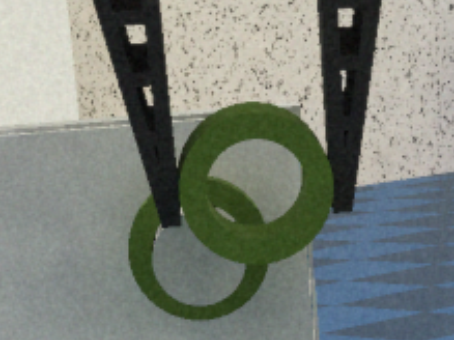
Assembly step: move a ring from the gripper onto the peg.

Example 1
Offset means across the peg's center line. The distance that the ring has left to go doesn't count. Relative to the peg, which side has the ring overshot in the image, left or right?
Right
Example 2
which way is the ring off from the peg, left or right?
right
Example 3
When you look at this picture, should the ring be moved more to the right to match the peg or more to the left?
left
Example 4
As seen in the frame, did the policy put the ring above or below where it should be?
Above
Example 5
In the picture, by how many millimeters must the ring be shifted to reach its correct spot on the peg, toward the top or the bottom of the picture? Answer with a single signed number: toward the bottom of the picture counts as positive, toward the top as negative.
+19.4 mm
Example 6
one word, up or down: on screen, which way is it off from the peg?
up
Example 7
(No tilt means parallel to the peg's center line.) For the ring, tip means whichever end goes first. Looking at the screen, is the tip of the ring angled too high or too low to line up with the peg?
Too high
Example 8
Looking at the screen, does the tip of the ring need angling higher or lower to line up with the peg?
Lower
